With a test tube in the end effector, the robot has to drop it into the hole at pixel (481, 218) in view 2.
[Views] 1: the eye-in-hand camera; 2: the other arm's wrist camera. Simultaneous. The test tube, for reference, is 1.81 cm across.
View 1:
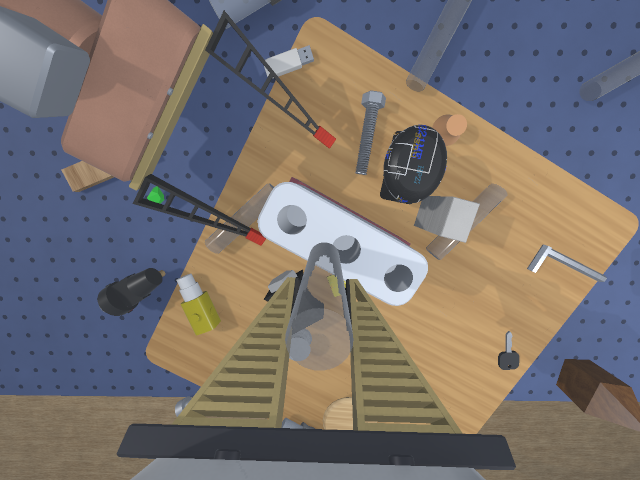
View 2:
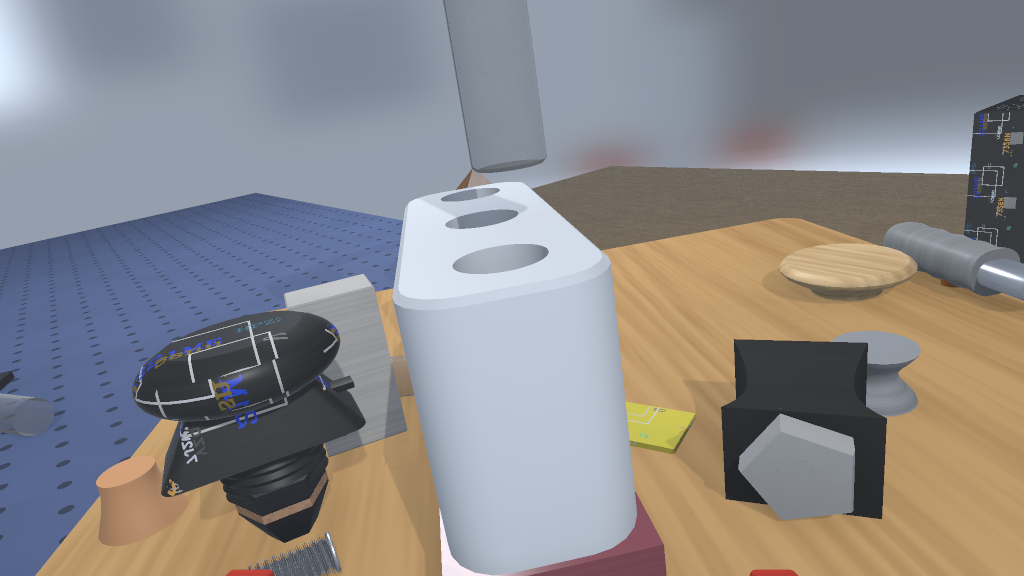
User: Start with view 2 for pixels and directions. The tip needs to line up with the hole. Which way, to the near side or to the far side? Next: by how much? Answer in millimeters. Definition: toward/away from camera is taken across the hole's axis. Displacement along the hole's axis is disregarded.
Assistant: Far side, 11.2 mm
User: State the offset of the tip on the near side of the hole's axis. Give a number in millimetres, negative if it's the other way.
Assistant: 11.2
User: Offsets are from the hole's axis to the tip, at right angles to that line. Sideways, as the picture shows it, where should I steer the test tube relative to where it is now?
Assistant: Further left
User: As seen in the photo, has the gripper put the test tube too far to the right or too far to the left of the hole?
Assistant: It has put it too far to the right.
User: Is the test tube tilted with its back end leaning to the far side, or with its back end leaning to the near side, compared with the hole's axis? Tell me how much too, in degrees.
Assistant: 0°
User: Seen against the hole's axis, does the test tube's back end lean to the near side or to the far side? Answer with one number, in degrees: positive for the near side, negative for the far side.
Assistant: 0
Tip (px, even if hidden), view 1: (324, 256)
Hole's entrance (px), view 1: (346, 249)
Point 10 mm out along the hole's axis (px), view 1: (347, 253)
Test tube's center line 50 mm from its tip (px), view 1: (322, 287)
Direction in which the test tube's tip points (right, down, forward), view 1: [0.01, -0.17, 0.99]
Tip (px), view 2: (509, 165)
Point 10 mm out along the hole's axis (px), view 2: (475, 180)
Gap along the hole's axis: 13.8 mm
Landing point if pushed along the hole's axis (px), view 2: (518, 222)
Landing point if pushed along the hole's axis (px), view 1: (324, 251)
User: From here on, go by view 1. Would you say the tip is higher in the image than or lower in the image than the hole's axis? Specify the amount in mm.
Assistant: Lower, 1.2 mm
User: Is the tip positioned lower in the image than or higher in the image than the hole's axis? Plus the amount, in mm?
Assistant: Lower, 1.2 mm
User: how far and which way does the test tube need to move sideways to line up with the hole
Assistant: 14.2 mm right
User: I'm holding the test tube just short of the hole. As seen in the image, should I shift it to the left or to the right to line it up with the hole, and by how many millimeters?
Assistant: To the right, 14.2 mm
